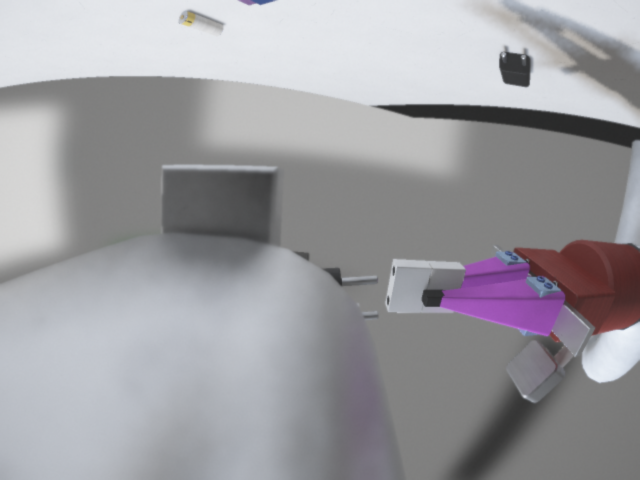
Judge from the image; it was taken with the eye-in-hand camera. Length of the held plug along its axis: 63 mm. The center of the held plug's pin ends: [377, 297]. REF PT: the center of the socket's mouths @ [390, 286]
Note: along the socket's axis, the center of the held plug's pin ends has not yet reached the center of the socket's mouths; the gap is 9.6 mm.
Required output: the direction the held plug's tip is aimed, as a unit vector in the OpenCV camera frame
[1.00, -0.06, -0.03]

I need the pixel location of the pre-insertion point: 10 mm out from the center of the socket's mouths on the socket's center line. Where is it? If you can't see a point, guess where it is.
[373, 285]

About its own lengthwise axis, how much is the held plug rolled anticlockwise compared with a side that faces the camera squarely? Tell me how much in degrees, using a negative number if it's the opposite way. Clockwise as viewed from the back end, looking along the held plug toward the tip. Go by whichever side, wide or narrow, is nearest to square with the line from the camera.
-17.5

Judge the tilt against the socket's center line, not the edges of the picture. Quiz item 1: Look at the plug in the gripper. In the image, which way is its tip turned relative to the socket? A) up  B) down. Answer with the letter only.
A

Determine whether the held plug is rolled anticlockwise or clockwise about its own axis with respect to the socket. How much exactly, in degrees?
14.7° anticlockwise

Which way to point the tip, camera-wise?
Away from the camera.

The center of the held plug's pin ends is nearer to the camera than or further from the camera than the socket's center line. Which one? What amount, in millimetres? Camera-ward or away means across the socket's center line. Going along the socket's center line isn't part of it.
Unclear from this view: probably between 20.0 mm nearer and 9.0 mm nearer. I'd look again from closer, or from another side.

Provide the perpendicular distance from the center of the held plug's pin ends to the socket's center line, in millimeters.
14.0
